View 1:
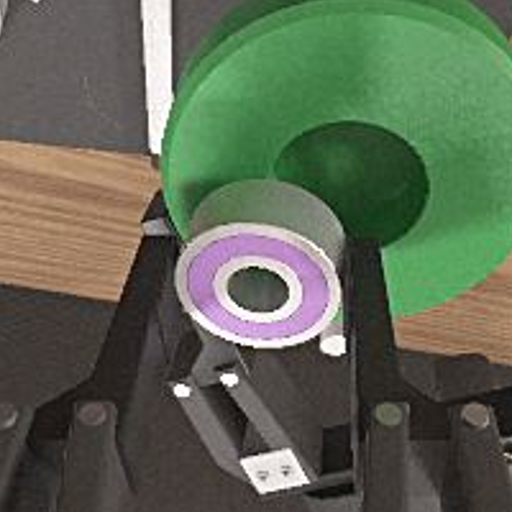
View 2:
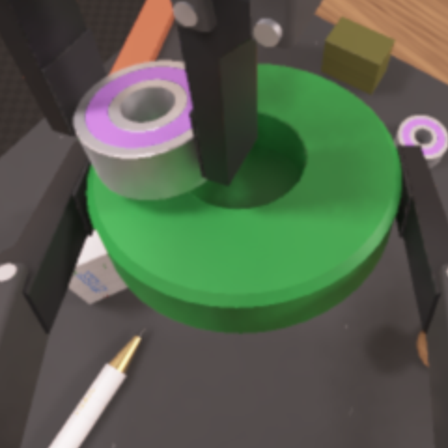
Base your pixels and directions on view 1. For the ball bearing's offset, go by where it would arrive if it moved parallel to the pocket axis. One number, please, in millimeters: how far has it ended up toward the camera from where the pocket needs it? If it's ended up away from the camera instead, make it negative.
-10.9 mm

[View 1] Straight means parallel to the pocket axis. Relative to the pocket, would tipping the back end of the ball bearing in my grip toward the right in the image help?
Yes

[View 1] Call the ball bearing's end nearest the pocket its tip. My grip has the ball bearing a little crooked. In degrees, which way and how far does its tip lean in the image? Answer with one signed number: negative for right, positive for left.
-4.6°

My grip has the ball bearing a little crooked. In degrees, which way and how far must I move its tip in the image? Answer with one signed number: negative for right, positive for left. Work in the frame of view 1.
4.6°

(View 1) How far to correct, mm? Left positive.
-18.5 mm

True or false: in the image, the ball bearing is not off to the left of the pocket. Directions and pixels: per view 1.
False
